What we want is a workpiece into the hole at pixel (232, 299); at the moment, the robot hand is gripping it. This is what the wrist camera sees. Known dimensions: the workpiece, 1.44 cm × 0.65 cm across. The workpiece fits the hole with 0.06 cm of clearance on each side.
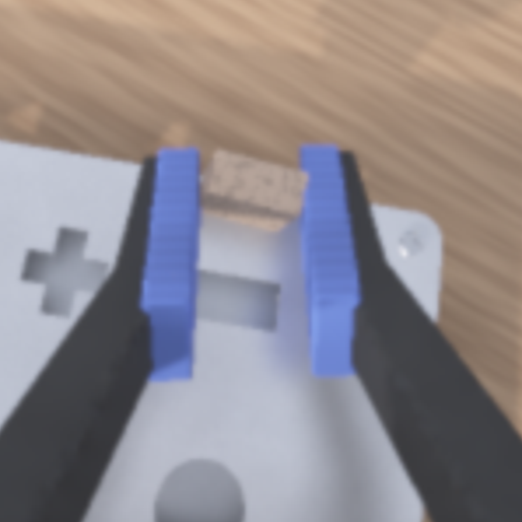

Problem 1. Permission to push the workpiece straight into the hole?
Not yet. Swing the workpiece's back end 4° left, pivoting on its tip. Twist it 4° counterclockwise, as seen from its back end. Move the workpiece 1 mm left and 15 mm down in the image. Then guide it straight in.
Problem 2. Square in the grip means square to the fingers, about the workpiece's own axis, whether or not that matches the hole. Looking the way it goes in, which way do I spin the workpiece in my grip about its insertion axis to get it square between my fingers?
Counterclockwise
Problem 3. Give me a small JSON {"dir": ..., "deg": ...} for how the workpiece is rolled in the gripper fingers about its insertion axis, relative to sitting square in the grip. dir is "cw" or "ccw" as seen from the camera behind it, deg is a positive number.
{"dir": "cw", "deg": 15}
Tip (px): [238, 202]
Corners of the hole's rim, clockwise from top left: [190, 267], [282, 283], [275, 332], [182, 316]
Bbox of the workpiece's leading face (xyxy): [193, 172, 283, 232]
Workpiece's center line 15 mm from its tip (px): [251, 190]
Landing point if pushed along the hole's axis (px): [238, 203]
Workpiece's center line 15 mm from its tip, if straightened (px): [243, 188]
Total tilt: 4°
